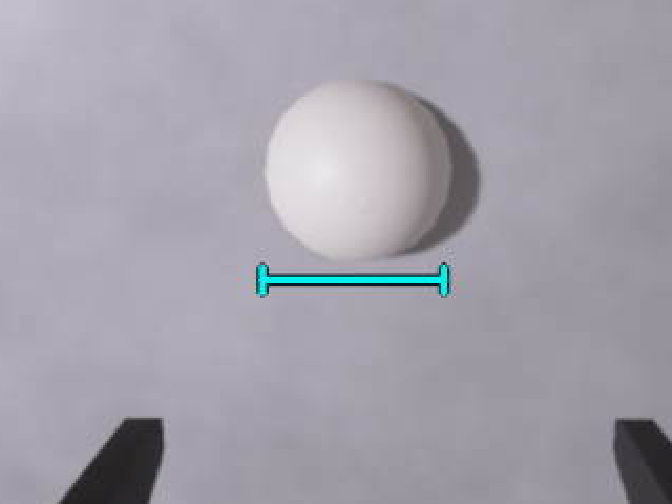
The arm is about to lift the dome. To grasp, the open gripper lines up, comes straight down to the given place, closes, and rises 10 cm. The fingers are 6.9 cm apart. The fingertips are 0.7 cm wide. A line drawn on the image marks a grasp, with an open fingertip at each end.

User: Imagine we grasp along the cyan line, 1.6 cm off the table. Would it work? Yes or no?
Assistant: No
